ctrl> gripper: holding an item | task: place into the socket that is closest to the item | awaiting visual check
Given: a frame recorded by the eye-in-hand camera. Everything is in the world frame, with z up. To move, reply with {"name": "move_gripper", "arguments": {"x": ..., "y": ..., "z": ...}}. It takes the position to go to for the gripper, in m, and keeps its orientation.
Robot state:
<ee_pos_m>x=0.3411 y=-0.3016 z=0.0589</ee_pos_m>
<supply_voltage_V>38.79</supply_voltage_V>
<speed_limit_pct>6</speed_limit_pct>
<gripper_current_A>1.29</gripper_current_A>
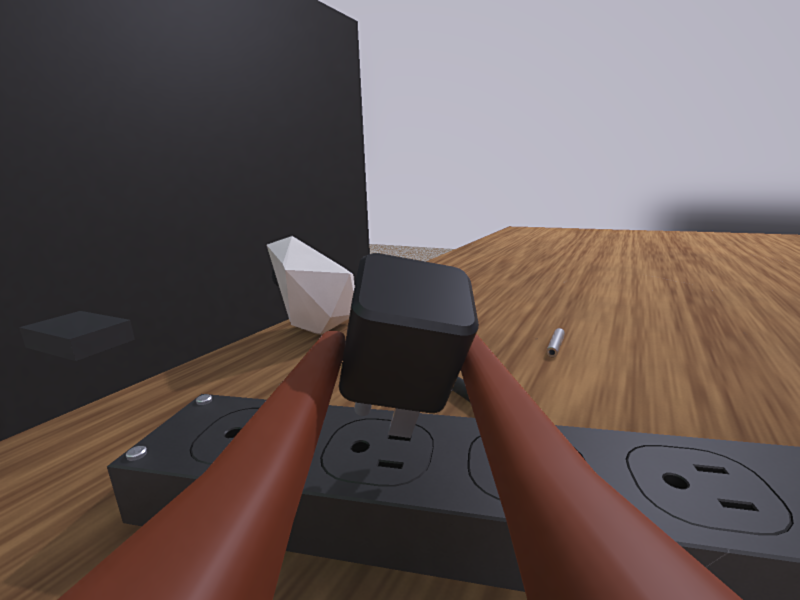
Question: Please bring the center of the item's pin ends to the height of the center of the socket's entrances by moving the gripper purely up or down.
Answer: {"name": "move_gripper", "arguments": {"x": 0.3411, "y": -0.3016, "z": 0.0452}}

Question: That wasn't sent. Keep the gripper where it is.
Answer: {"name": "move_gripper", "arguments": {"x": 0.3411, "y": -0.3016, "z": 0.0589}}
